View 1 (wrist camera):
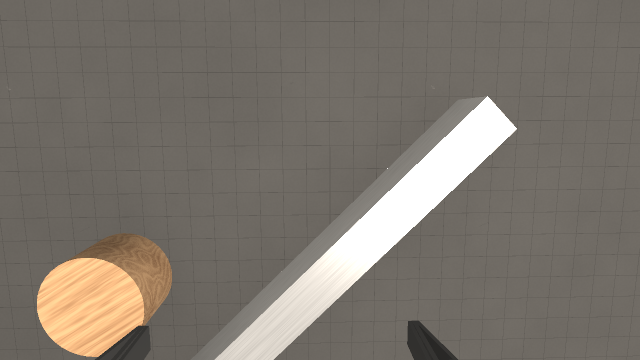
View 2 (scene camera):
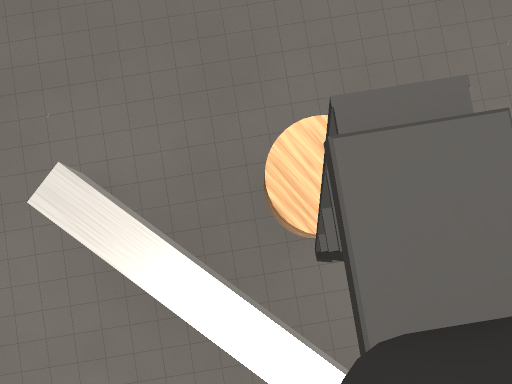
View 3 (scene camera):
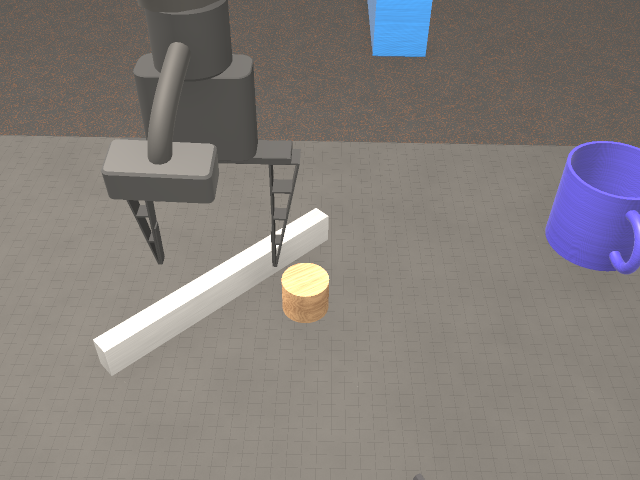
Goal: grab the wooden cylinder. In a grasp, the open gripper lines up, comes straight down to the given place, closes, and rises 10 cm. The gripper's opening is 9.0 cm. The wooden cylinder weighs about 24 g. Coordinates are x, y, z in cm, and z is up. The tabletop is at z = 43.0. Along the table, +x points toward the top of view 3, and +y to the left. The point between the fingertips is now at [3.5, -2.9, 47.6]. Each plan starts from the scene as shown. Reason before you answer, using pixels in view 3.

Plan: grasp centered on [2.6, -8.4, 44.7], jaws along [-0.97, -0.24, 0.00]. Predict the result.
Open fingertips: [275, 259] and [297, 335]
Their height above the table: 1.7 cm
Way in: a finger hits the solid steel bar at [274, 248].
Answer: A finger hits the solid steel bar on the way in.

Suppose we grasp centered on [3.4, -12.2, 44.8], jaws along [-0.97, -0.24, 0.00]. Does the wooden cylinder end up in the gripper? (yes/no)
Open fingertips: [317, 252] and [344, 326]
Their height above the table: 1.8 cm
Way in: clear.
The fingers overlap it by 1.4 cm from their tips.
They meet a corner or a slope.
That's too steep for friction to hold.
Answer: no

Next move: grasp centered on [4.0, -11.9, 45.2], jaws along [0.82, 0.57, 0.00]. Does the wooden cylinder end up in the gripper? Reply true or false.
Open fingertips: [297, 250] and [358, 312]
Their height above the table: 2.2 cm
Way in: clear.
The fingers overlap it by 1.1 cm from their tips.
They only catch its edge, so the first finger pushes it aside.
Answer: false
